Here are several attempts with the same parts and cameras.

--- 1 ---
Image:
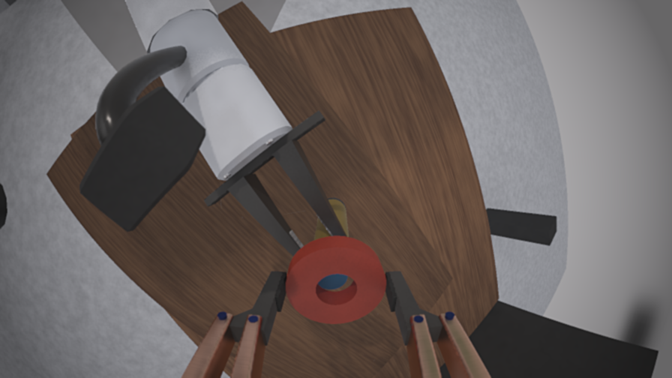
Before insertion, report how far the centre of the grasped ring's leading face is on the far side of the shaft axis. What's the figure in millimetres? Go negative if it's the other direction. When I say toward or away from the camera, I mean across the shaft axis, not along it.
-1
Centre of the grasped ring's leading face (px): (335, 276)
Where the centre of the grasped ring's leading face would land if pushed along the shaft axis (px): (335, 274)
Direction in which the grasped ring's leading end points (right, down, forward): [-0.06, -0.30, 0.95]

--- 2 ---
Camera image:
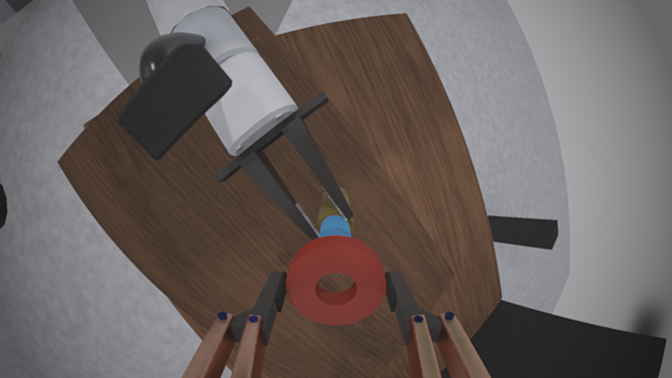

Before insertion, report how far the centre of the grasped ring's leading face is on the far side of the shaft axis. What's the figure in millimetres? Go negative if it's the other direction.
+16
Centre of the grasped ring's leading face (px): (336, 277)
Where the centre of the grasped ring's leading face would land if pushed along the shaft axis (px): (336, 264)
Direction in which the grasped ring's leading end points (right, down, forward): [0.00, -0.25, 0.97]

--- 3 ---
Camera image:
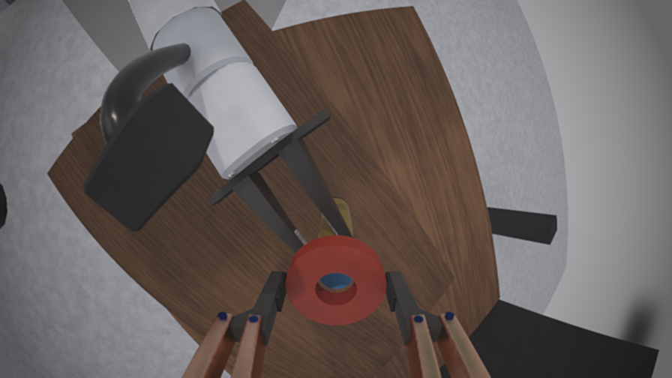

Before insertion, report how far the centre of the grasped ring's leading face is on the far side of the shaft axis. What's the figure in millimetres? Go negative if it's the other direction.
0
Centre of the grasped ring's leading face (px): (336, 277)
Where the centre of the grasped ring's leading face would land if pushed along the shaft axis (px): (336, 275)
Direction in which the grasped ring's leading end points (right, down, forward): [0.00, -0.25, 0.97]

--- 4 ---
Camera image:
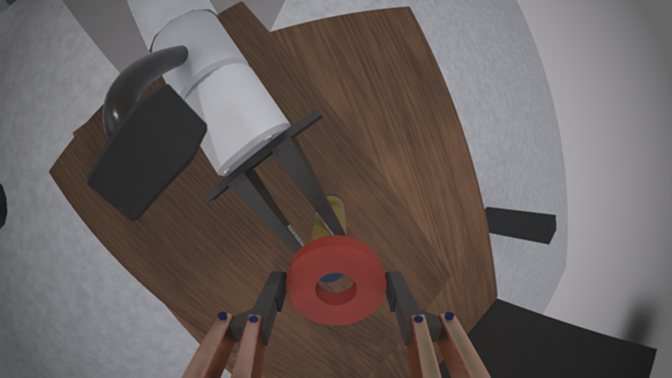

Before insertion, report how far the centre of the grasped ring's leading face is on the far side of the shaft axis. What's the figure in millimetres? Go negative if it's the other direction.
+1
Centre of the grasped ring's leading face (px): (336, 277)
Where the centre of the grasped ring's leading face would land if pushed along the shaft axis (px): (336, 270)
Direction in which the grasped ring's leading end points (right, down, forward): [0.00, -0.25, 0.97]

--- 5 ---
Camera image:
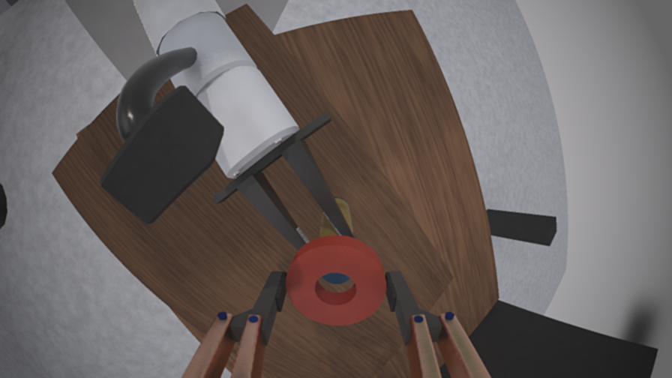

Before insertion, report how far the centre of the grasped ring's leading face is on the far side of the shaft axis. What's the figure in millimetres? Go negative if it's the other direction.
-1
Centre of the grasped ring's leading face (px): (336, 277)
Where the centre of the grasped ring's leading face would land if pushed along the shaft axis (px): (336, 270)
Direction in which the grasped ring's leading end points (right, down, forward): [0.05, -0.24, 0.97]

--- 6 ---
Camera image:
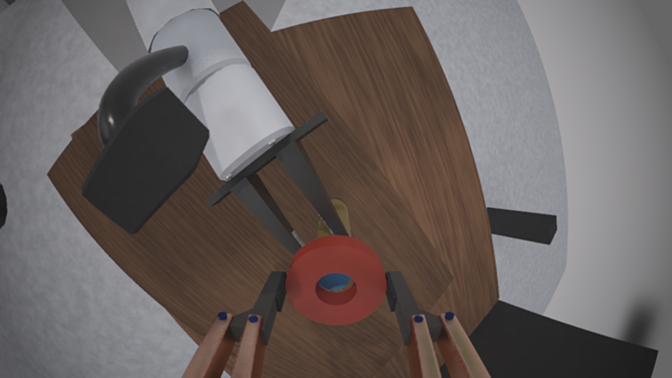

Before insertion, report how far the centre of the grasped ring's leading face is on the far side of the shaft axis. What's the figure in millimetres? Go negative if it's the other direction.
-1
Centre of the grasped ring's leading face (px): (336, 277)
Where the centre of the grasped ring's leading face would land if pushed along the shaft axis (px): (336, 275)
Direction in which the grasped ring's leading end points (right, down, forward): [0.00, -0.25, 0.97]

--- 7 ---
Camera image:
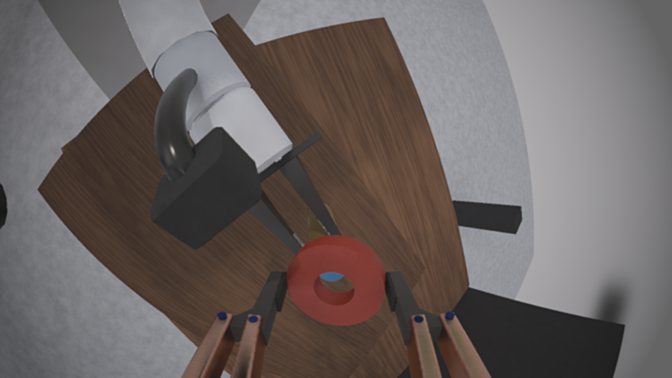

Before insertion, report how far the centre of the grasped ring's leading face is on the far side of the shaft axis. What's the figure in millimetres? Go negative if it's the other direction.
-14
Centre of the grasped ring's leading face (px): (338, 277)
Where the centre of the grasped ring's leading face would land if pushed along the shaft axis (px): (331, 252)
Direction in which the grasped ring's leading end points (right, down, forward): [0.20, -0.24, 0.95]

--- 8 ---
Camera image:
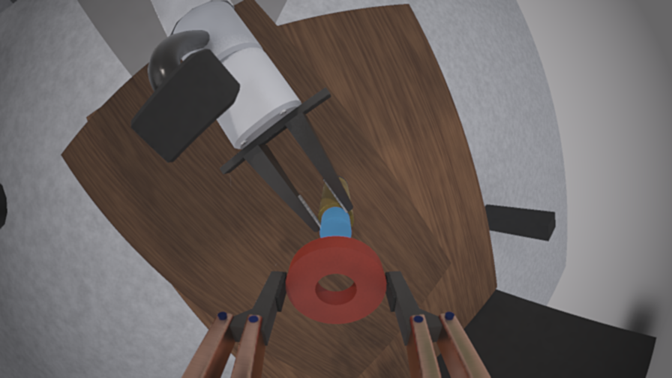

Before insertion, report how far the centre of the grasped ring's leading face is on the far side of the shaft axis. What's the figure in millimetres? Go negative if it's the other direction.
+17
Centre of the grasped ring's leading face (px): (336, 276)
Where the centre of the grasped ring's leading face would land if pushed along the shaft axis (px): (336, 254)
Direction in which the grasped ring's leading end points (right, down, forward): [0.00, -0.30, 0.95]
